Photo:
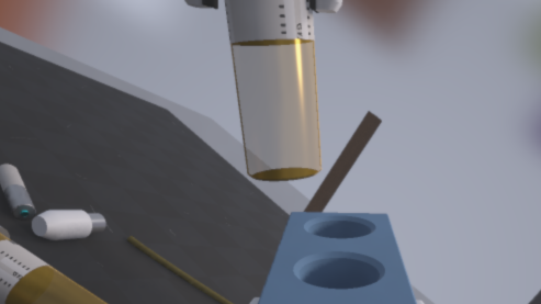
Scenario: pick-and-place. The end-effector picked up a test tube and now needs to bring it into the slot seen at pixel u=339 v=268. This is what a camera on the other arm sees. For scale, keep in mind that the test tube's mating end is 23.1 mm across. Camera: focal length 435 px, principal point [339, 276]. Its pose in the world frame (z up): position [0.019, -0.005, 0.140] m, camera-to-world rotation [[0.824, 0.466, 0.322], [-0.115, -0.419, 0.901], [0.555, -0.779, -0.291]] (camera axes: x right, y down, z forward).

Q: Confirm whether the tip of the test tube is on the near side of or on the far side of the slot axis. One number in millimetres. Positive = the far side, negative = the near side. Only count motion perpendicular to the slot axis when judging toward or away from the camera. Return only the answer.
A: +7.6

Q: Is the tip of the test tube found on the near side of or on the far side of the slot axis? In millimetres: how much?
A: Far side, 7.6 mm

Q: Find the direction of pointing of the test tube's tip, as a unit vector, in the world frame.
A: [0.59, -0.01, -0.80]

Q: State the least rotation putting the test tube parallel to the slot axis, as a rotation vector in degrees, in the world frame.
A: [1, 3, 0]

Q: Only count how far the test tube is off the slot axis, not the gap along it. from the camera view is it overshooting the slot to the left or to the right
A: to the left

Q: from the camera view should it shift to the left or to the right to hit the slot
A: to the right

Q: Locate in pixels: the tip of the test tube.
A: [285, 174]

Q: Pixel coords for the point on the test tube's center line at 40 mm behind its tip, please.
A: [271, 26]

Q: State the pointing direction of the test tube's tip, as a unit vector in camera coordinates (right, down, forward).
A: [0.04, 0.91, 0.42]

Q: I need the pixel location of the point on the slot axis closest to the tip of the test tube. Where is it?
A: [340, 179]

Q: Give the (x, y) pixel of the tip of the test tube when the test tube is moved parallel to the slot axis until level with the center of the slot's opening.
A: [288, 259]

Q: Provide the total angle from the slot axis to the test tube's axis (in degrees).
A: 3.4 degrees
